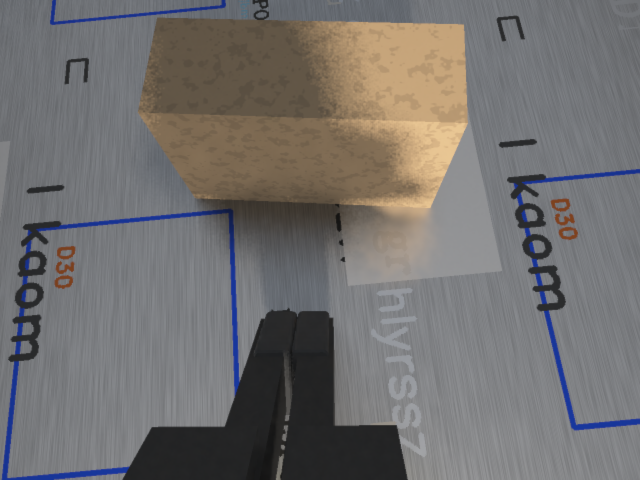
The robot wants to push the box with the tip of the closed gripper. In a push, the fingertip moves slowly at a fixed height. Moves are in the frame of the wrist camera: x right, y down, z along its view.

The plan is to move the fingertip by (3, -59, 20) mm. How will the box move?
It slides along with almost no turn.
